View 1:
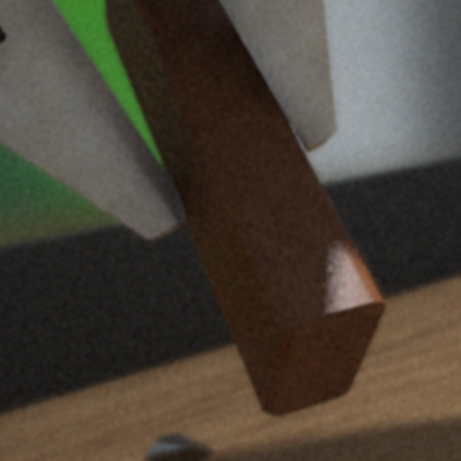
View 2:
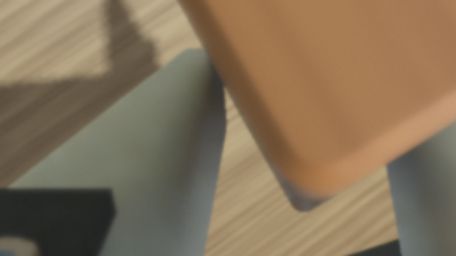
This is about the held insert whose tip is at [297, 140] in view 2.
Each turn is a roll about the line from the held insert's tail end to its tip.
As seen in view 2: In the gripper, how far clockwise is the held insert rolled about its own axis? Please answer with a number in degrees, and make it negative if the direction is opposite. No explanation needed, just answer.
-31

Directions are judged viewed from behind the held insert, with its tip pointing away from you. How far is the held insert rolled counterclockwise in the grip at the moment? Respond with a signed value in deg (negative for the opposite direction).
31

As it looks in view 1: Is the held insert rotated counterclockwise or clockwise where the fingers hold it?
clockwise

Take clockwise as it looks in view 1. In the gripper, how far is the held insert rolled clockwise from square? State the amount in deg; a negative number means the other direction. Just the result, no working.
31
